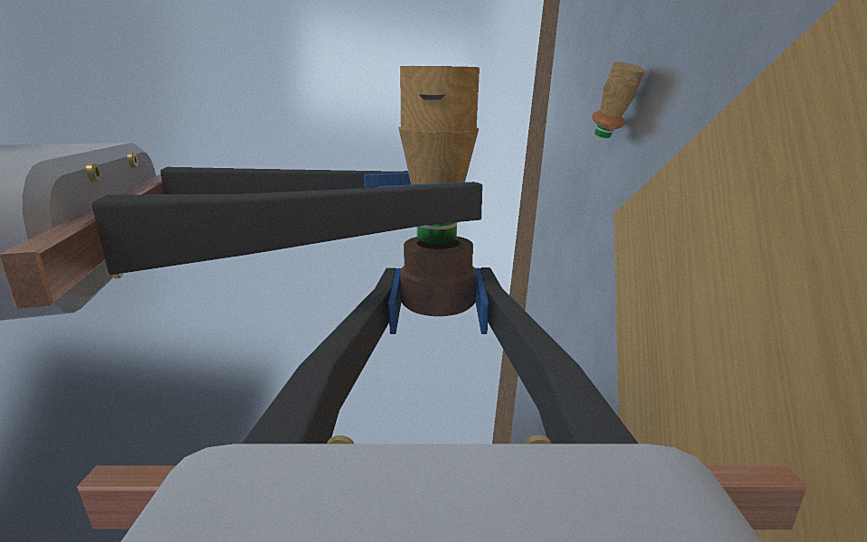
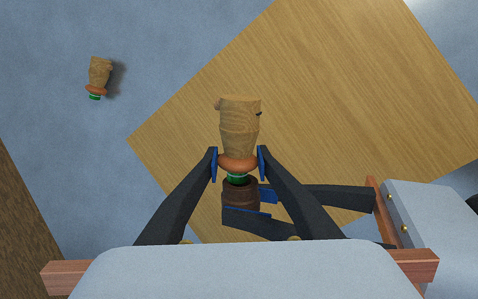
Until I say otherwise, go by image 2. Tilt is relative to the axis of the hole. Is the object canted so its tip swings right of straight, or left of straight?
Left
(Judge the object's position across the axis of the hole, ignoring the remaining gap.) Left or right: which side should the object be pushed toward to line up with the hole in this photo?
right
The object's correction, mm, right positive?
2 mm
